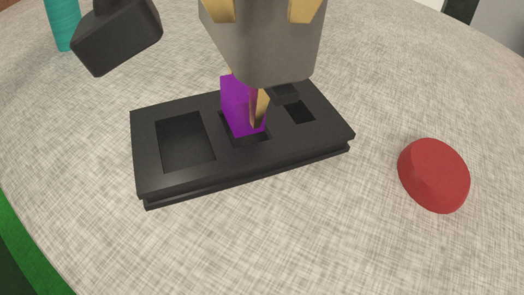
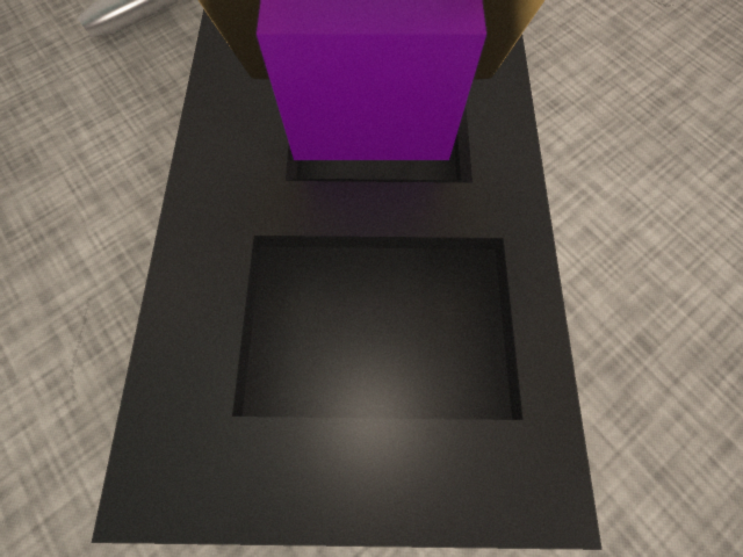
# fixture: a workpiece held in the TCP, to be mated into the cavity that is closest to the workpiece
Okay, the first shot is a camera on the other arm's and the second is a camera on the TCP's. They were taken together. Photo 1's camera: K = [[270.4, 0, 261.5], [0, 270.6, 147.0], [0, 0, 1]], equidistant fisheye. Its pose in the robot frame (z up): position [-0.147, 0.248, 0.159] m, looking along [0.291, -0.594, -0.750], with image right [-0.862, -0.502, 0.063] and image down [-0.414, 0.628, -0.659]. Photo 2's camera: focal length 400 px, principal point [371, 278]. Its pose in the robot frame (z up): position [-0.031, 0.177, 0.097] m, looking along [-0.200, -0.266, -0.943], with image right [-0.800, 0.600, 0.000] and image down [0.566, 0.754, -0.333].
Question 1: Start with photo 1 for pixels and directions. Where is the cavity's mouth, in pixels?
[243, 124]
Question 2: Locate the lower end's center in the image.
[241, 119]
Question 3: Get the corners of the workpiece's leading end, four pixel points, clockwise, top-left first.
[221, 108], [247, 102], [264, 130], [235, 138]
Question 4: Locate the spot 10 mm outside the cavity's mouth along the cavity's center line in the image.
[244, 113]
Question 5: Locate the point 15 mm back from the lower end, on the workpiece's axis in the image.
[242, 103]
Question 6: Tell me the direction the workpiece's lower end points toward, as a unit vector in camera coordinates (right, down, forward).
[-0.06, 0.66, 0.75]
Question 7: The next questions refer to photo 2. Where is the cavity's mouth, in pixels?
[379, 126]
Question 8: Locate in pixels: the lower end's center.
[371, 119]
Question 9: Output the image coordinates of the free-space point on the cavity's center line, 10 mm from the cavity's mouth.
[380, 93]
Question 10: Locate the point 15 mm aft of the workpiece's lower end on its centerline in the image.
[371, 62]
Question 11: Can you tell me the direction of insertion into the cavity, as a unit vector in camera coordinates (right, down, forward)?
[0.00, 0.33, 0.94]
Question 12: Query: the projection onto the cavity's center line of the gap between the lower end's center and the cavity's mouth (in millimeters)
3.7
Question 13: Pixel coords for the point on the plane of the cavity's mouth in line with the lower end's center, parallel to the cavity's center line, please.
[371, 130]
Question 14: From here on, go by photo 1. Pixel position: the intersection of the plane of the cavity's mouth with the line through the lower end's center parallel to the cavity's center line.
[241, 122]
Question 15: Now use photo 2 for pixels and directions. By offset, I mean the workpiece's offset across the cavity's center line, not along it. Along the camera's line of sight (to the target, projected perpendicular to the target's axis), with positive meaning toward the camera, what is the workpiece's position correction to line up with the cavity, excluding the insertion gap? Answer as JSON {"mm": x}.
{"mm": -1.1}
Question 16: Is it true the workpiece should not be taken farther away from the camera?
No
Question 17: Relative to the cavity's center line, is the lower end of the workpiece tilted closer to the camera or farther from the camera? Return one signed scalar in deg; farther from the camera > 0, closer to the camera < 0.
0
